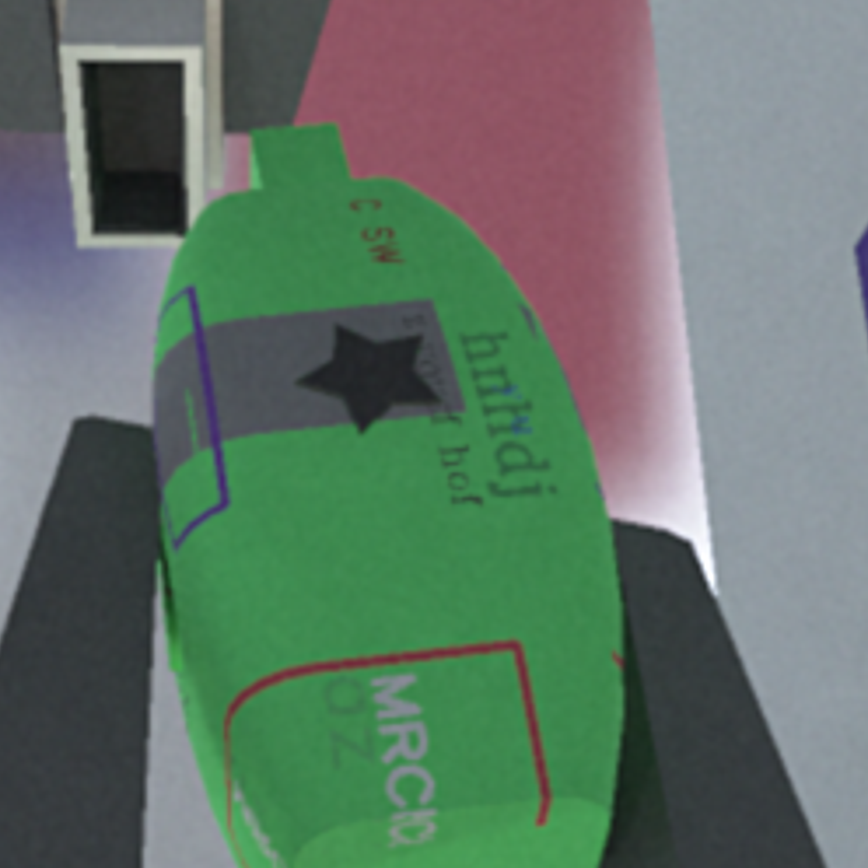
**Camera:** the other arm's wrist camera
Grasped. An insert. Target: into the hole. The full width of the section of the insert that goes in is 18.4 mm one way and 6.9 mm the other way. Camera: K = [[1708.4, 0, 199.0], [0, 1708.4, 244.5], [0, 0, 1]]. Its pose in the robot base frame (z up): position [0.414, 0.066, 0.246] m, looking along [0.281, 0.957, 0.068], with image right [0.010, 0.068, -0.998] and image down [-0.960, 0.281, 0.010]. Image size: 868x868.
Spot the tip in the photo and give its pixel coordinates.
[291, 207]
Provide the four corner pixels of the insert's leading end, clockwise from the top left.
[251, 130], [333, 122], [328, 278], [253, 286]
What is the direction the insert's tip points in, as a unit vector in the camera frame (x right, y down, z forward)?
[-0.11, -0.69, 0.72]
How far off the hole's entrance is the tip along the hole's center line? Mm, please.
6 mm
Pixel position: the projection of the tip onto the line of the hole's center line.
[131, 203]
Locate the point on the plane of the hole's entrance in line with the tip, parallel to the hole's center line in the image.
[291, 156]
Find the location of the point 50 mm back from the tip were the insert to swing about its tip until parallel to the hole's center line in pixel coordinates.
[291, 772]
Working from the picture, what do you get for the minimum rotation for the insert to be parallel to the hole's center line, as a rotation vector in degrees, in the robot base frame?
[-4, 8, -1]
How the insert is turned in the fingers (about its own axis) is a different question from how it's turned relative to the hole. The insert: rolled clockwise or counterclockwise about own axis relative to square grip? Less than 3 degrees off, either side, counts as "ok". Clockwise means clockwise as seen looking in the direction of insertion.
Counterclockwise
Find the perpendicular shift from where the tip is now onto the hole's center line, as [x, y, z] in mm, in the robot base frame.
[0.3, -0.7, 13.2]
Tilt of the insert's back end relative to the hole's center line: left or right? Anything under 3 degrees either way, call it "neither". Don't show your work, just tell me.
Right
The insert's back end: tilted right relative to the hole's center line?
Yes
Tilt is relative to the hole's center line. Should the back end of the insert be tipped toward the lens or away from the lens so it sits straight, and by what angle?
Away from the lens, 1.8°
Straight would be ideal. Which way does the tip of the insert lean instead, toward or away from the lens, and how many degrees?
Away from the lens, 1.8°
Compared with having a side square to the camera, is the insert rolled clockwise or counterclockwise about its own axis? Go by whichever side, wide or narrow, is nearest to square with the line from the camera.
Clockwise
